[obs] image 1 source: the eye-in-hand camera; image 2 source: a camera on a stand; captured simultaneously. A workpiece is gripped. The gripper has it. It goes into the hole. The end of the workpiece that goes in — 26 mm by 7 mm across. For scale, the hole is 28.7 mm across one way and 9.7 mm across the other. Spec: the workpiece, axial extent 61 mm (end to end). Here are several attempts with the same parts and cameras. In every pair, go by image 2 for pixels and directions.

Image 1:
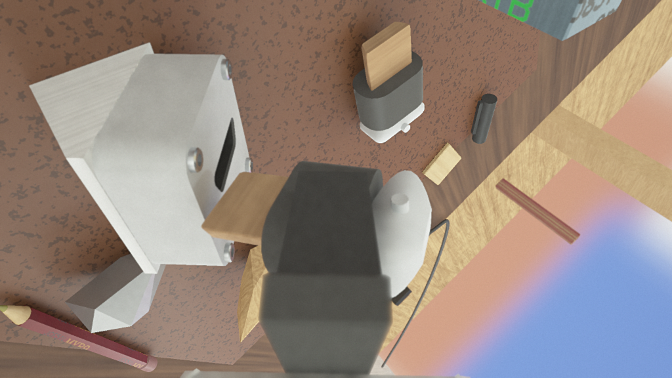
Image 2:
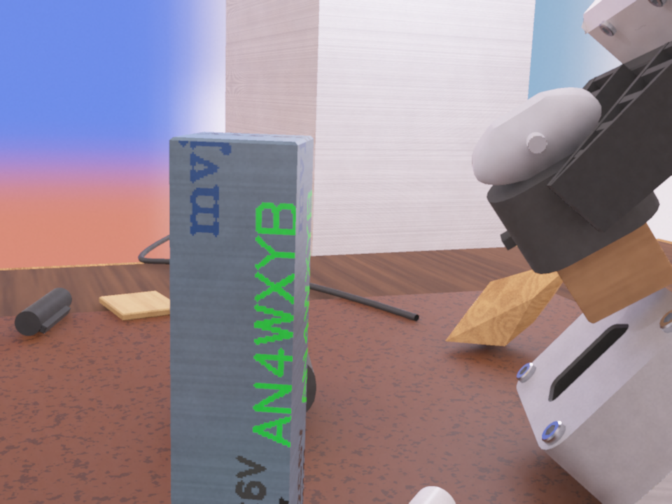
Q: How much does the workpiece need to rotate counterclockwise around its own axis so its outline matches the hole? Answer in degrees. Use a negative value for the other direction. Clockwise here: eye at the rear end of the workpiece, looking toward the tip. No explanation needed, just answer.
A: +8
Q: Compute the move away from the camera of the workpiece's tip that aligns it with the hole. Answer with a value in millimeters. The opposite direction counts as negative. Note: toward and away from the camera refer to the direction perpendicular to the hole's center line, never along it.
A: +0.9

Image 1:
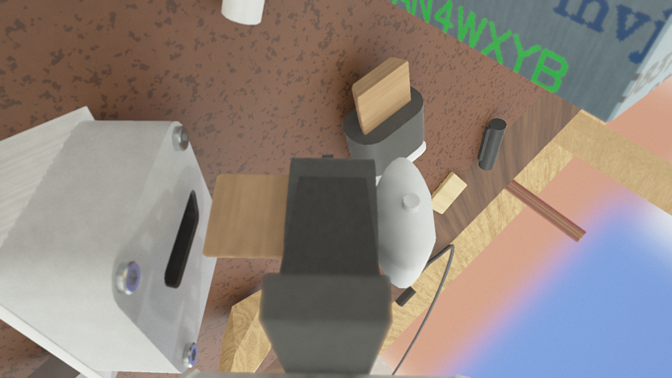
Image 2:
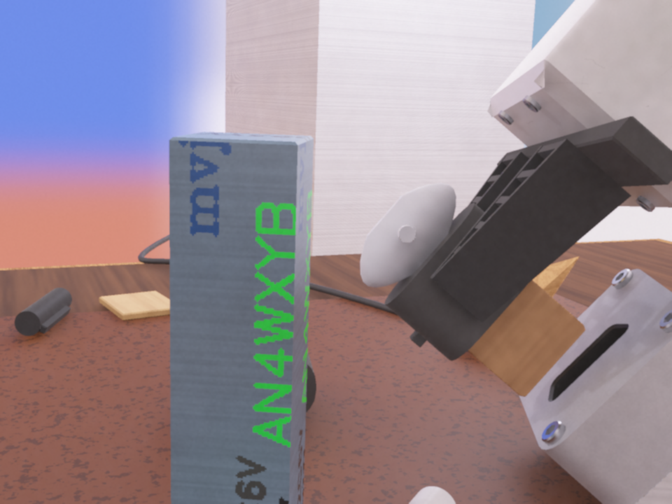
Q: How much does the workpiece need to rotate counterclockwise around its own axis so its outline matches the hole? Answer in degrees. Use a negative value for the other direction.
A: -8
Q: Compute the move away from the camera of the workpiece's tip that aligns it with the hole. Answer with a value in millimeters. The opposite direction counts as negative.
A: +1.8

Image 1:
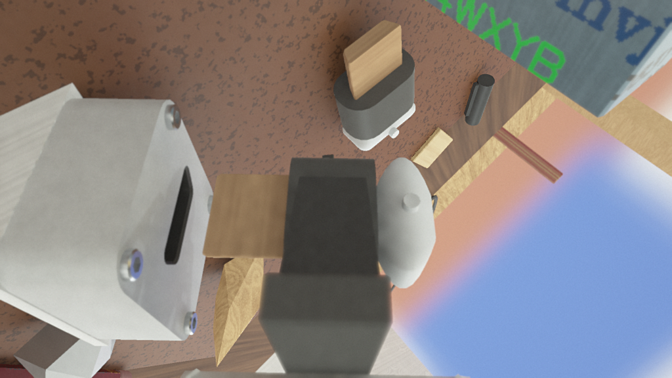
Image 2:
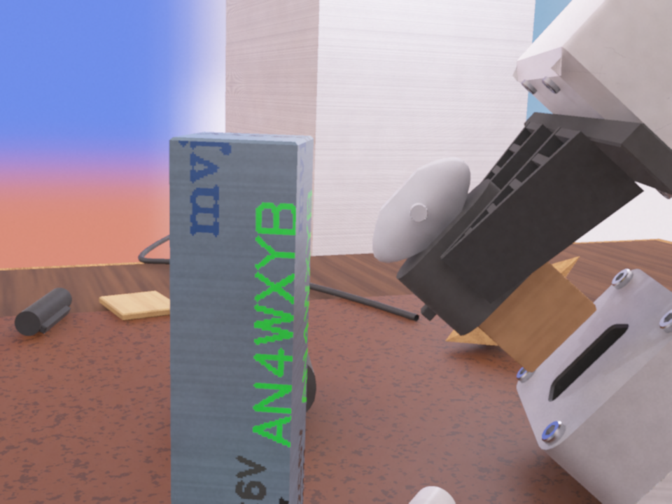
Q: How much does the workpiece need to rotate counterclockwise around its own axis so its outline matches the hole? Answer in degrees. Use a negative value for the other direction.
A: 0
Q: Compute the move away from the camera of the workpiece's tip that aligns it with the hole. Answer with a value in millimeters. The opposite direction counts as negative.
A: 0.0

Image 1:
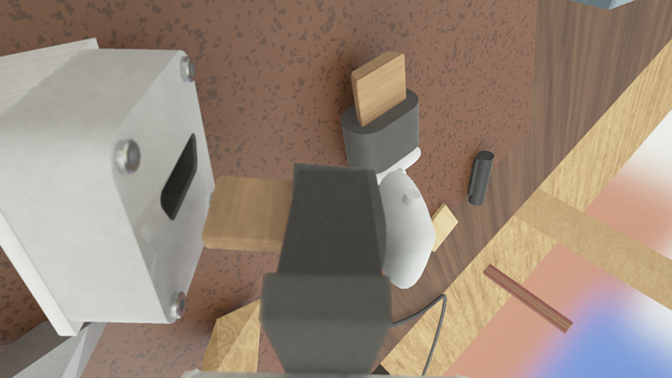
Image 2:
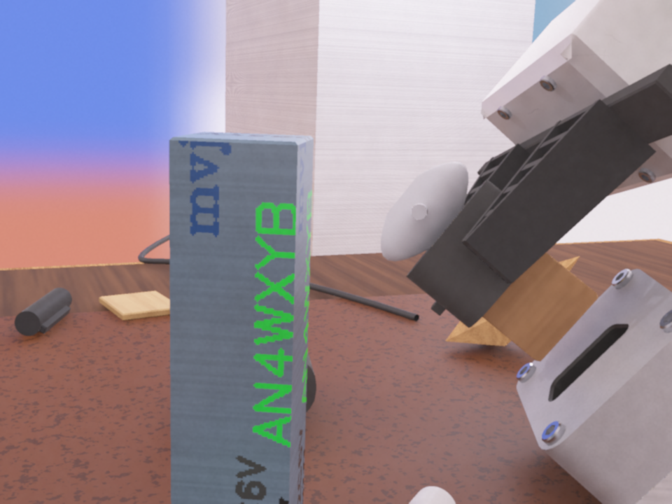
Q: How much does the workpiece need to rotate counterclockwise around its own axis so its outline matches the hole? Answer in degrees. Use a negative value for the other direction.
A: +1
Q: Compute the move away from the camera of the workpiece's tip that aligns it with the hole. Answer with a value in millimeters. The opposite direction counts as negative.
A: -9.8
